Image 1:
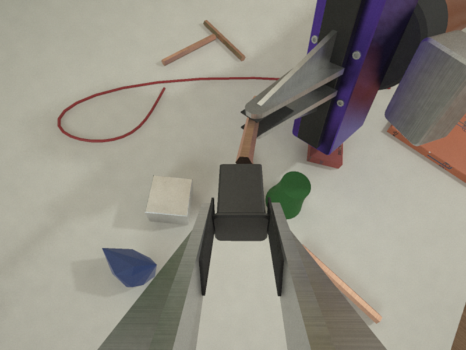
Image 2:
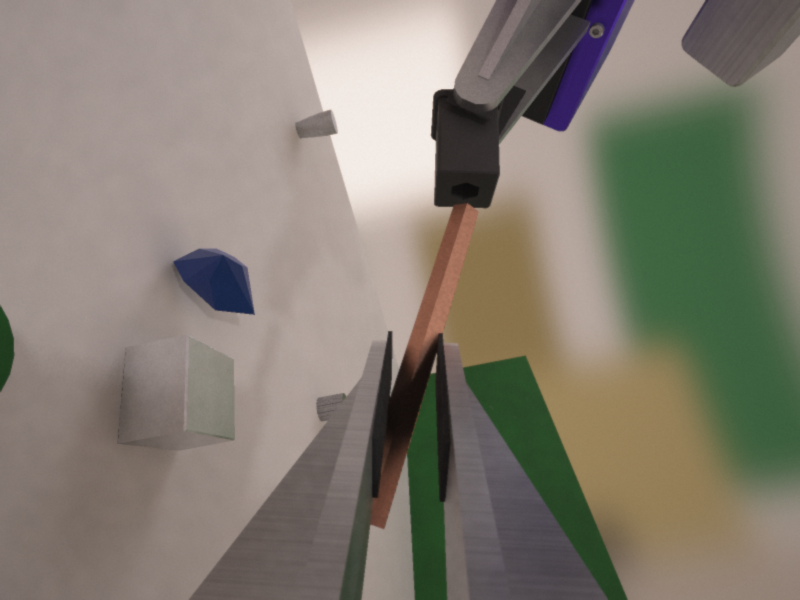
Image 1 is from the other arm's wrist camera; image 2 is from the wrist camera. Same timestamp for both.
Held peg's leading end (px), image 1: (243, 163)
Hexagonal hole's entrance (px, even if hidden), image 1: (240, 175)
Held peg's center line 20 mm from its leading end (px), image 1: (248, 140)
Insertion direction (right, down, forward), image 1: [-0.01, 0.77, -0.63]
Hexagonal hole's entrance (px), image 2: (464, 191)
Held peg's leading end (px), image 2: (465, 212)
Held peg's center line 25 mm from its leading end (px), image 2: (439, 295)
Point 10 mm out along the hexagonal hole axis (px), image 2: (464, 225)
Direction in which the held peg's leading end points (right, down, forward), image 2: [0.30, -0.85, 0.44]
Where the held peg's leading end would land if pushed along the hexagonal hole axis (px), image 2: (465, 188)
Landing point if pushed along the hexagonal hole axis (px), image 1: (243, 175)
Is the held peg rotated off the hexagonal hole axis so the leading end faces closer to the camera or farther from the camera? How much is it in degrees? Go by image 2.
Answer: 9° farther
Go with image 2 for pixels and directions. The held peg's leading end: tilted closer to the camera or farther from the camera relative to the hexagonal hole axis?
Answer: Farther
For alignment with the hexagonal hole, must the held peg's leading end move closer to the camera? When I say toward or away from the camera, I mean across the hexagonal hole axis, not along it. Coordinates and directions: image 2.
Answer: No
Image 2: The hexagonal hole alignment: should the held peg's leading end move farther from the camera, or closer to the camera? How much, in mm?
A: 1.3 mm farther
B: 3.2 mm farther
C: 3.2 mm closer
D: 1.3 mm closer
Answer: A
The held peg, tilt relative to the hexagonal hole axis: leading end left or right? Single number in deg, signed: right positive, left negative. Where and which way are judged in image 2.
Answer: +14
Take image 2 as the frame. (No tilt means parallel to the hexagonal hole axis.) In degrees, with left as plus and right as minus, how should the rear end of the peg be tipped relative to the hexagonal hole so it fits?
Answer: -14°
